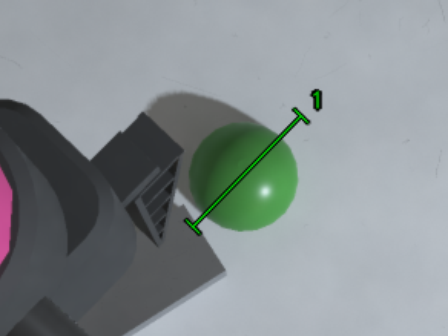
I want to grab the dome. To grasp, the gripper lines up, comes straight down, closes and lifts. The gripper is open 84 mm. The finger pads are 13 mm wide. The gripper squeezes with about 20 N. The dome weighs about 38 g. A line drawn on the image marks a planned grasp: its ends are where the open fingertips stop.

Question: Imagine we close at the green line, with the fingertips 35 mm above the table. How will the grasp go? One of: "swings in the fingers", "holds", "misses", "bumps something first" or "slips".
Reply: misses
